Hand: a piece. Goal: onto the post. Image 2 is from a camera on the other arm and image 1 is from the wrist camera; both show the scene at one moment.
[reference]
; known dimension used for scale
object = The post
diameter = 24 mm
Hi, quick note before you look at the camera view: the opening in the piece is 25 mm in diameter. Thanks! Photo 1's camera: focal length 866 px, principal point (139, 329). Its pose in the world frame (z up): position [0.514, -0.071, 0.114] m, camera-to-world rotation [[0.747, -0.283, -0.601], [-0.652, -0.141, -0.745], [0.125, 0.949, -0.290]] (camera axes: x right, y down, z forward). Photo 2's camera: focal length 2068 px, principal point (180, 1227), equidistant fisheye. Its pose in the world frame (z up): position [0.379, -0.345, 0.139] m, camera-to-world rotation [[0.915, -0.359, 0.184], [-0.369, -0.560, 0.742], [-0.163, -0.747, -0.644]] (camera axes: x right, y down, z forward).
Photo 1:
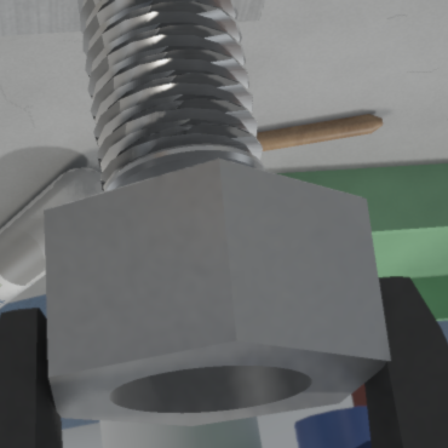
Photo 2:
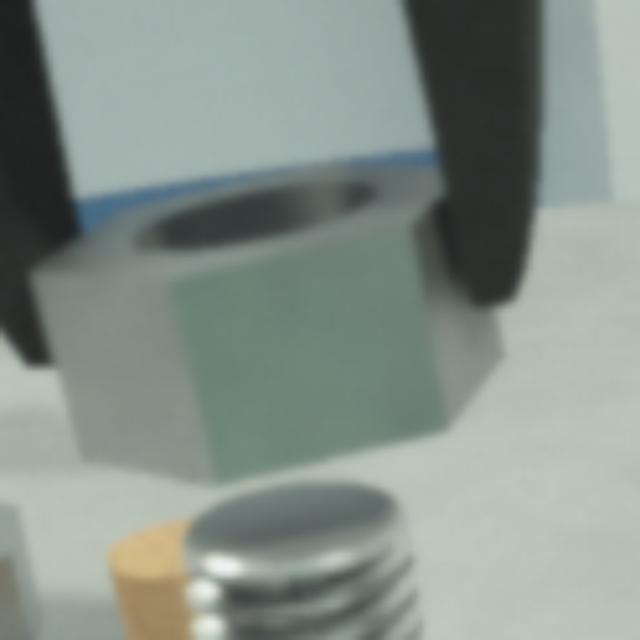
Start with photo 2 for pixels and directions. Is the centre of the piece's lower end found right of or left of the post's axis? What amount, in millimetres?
right, 2.0 mm

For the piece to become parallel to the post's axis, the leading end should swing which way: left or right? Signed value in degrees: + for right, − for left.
-4

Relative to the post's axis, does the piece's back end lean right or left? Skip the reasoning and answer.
left

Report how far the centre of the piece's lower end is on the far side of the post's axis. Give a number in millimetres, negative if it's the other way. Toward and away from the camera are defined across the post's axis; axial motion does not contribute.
+6.3

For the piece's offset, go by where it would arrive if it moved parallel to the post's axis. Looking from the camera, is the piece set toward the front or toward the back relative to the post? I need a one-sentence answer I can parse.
It is set toward the back.

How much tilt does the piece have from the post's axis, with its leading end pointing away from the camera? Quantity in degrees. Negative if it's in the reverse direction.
-1

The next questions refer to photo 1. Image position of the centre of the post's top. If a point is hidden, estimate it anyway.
(185, 194)

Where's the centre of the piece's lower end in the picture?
(196, 239)

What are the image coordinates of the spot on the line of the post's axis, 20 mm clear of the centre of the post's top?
(206, 329)

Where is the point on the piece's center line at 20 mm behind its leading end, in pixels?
(209, 388)

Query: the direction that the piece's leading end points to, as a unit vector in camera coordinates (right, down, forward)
[-0.06, -0.95, 0.30]

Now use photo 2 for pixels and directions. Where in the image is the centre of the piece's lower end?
(295, 407)

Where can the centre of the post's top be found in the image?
(292, 520)

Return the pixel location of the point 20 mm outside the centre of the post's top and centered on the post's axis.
(263, 331)

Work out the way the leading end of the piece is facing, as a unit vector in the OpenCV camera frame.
[0.22, 0.75, 0.62]

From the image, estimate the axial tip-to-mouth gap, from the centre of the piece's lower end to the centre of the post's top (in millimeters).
9.7 mm

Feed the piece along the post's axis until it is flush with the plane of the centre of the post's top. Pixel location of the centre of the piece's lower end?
(308, 495)

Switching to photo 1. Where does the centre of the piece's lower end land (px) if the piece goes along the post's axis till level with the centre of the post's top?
(186, 173)
